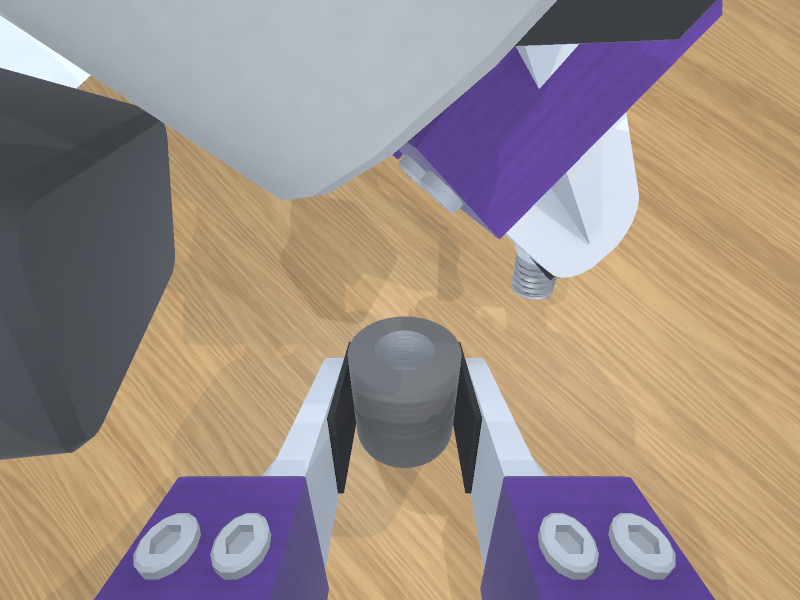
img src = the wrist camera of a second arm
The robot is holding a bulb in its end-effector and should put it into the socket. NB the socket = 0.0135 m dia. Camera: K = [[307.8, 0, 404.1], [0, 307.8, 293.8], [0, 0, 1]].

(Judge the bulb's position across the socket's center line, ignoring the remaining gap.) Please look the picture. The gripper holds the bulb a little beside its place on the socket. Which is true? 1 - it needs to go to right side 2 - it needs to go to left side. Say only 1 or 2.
2
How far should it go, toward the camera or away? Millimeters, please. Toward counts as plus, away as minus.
+35.2 mm
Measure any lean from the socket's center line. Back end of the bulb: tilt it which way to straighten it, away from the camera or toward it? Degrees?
Away from the camera, 9°
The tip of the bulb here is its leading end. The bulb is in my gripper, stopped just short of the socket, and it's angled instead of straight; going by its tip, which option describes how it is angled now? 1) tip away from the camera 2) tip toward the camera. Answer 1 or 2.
1
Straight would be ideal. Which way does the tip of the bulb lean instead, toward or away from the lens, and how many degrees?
Away from the lens, 9°
